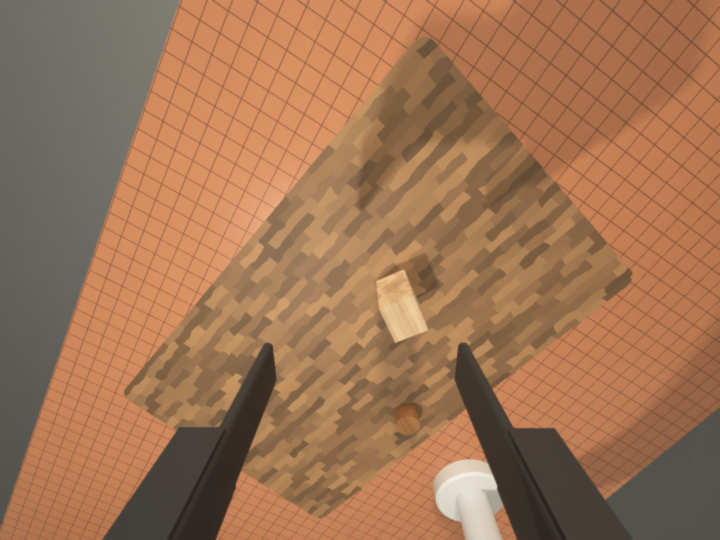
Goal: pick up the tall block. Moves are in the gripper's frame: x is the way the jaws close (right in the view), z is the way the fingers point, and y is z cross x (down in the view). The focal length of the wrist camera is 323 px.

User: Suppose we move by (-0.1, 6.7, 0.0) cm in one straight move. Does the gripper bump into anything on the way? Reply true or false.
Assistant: false

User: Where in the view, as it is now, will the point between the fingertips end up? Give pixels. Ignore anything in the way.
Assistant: (363, 463)

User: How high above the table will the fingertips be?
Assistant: 17.8 cm

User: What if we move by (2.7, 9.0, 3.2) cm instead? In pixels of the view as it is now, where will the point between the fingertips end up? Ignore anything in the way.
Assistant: (405, 447)

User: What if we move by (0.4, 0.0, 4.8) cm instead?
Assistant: (370, 317)

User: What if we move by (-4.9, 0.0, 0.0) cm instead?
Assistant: (265, 362)

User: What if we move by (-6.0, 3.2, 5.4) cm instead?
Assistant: (278, 355)

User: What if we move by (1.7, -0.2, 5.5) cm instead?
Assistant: (391, 308)

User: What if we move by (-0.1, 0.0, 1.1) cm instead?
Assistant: (362, 350)

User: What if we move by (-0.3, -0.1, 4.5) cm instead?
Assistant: (360, 318)

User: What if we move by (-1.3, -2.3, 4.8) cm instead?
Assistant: (343, 283)
